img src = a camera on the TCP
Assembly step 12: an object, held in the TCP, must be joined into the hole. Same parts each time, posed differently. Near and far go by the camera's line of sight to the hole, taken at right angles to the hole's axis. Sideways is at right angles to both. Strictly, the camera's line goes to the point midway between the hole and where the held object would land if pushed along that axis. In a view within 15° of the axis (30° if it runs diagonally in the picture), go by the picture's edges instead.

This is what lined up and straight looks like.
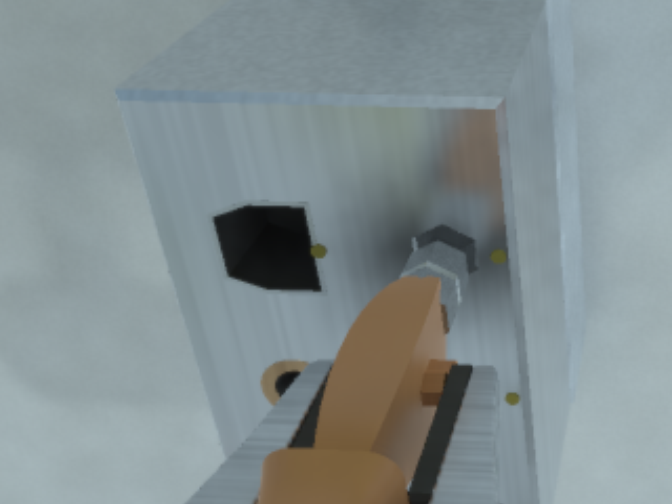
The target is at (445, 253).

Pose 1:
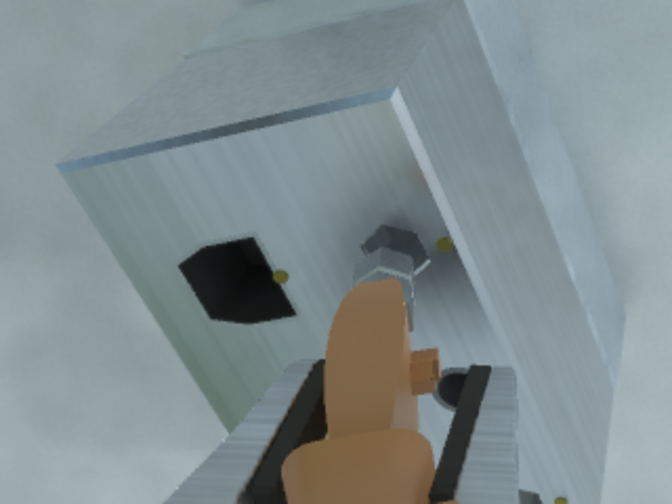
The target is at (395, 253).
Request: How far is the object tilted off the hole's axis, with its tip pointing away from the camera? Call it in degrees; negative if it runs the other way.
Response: 10
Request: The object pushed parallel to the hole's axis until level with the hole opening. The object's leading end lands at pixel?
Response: (394, 253)

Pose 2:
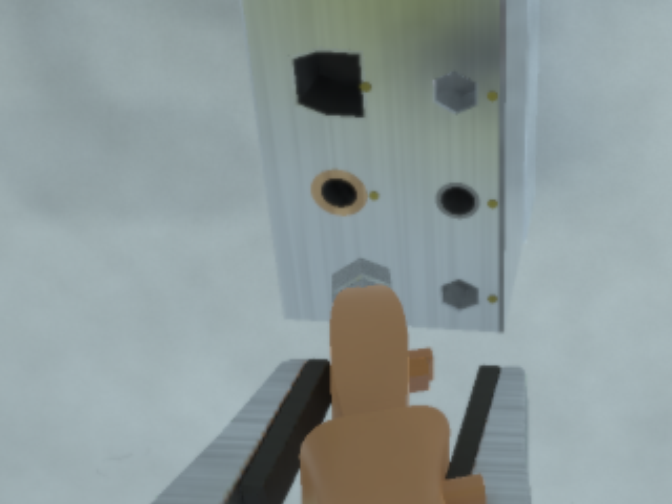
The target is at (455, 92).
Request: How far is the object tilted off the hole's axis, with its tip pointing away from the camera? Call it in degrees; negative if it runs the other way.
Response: 17
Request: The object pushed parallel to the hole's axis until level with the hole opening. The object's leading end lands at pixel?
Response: (454, 72)

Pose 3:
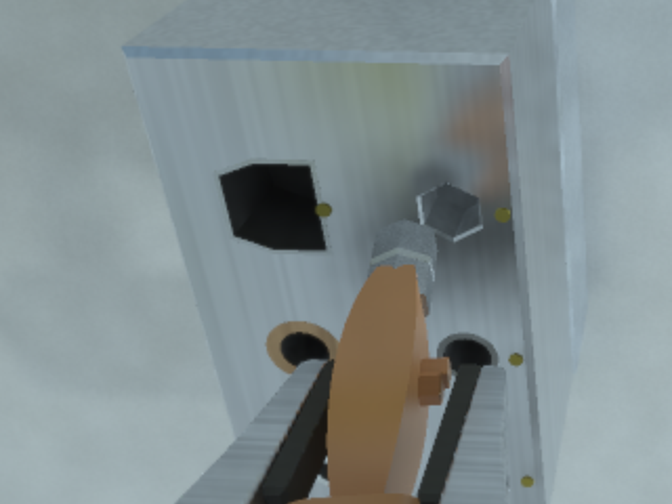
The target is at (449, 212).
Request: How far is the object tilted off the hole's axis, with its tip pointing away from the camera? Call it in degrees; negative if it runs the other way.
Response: -10
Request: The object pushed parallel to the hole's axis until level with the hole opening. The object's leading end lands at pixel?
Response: (421, 210)

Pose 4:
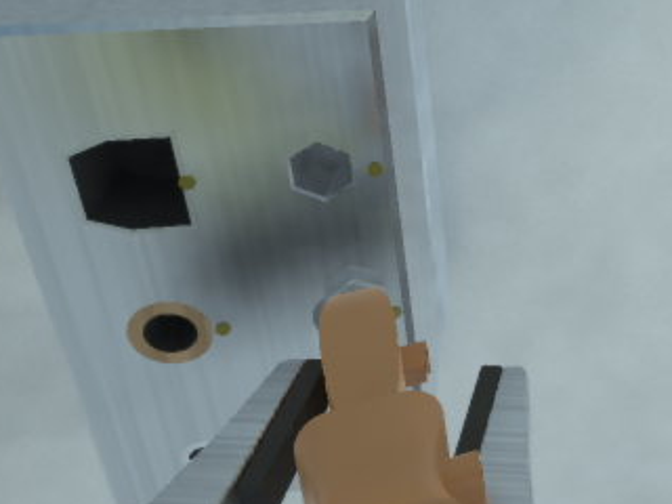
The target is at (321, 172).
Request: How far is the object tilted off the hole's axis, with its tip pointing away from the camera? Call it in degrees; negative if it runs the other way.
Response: 14
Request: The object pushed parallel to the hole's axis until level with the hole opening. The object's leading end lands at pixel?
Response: (366, 234)

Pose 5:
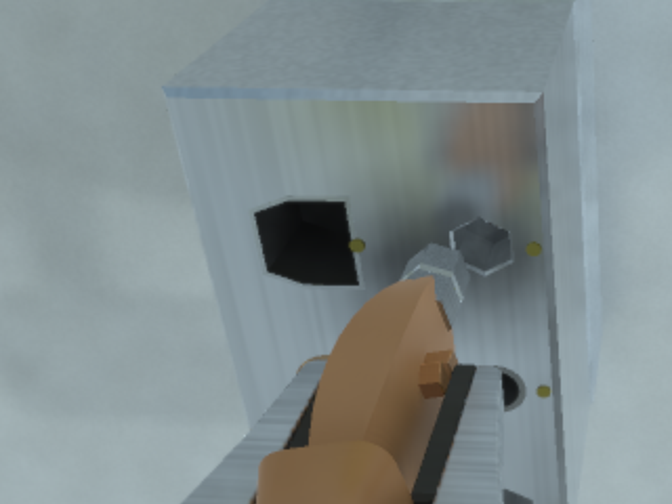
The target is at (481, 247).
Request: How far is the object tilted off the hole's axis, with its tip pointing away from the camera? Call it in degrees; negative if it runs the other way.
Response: 0
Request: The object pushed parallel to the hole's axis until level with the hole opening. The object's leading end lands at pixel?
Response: (450, 242)

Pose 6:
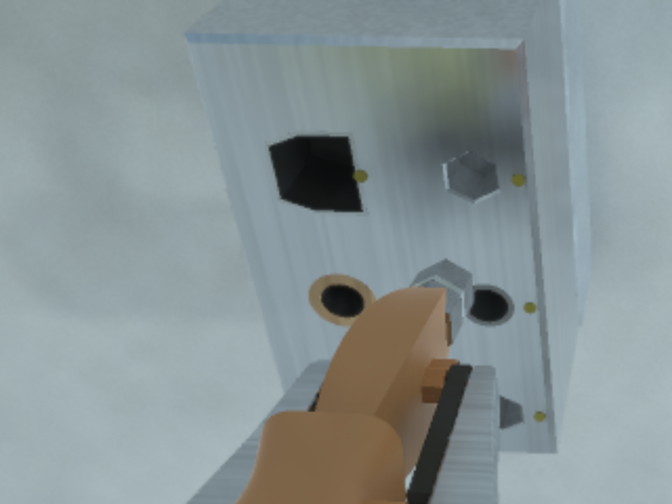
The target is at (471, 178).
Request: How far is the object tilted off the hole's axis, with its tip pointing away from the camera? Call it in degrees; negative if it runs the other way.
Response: 11
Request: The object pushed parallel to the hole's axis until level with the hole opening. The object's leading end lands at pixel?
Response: (482, 190)

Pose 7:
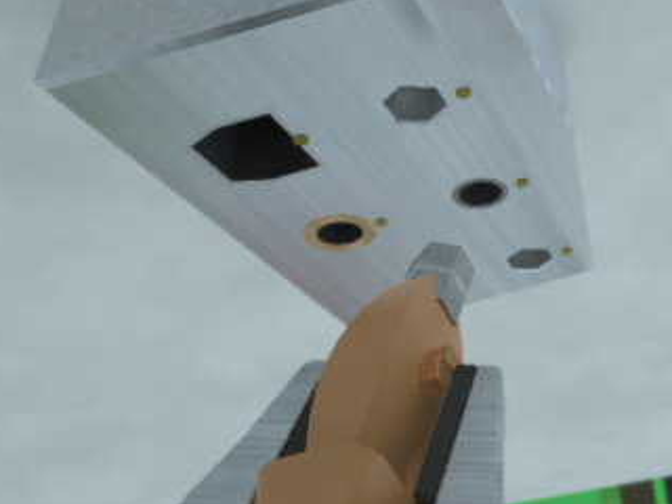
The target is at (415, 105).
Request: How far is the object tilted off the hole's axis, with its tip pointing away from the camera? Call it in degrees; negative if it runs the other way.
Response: 22
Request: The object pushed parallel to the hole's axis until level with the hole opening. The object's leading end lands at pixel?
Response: (440, 128)
